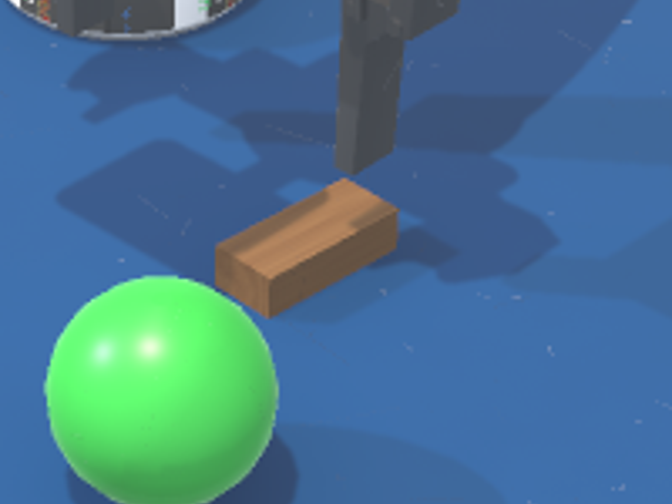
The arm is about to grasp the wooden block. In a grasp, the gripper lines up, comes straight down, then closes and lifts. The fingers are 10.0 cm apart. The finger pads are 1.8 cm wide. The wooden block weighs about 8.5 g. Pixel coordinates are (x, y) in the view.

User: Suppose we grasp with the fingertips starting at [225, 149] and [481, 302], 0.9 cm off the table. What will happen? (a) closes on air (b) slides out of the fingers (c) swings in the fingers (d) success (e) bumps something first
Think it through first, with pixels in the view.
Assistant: Way in: clear.
The fingers overlap it by 0.4 cm from their tips.
Width at the pads: 2.0 cm
Once gripped, the pads press on it head-on.
Weight: about 8.5 g
Center of mass: [307, 246], 1.4 cm horizontally from the middle of where it's gripped
The pads can hold that.
Answer: d
